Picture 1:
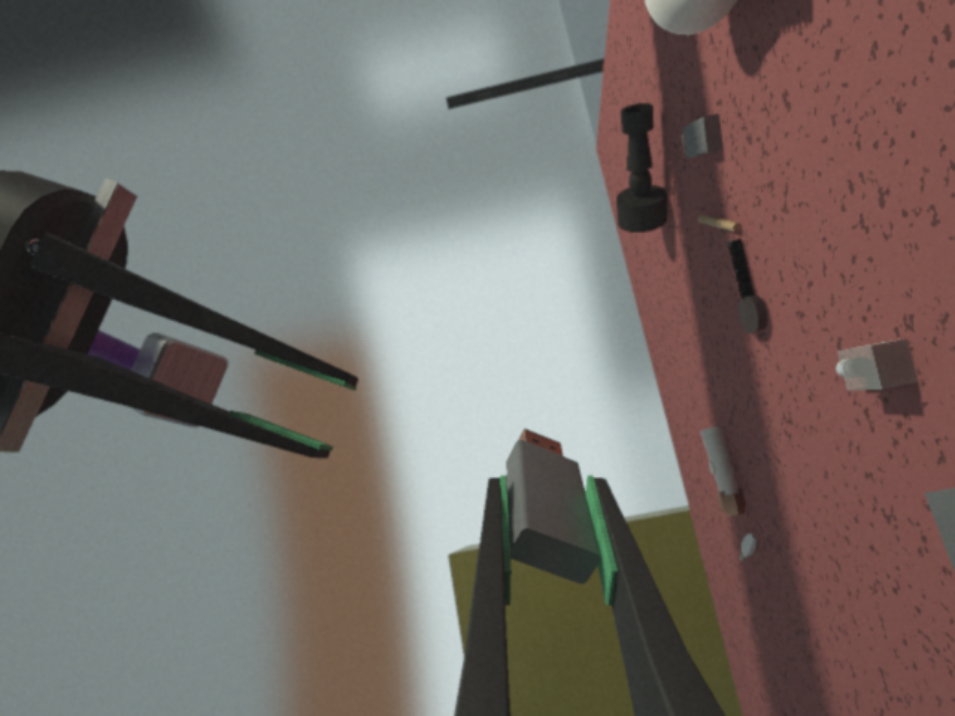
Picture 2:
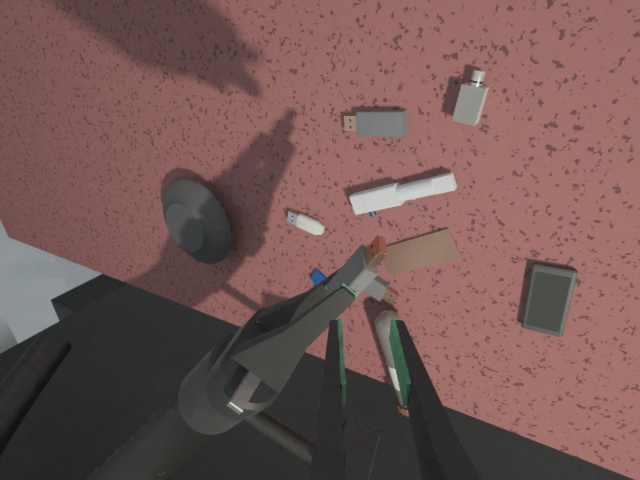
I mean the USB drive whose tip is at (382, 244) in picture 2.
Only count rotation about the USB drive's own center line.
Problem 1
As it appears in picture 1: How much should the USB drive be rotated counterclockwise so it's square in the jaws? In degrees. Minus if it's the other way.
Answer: +23
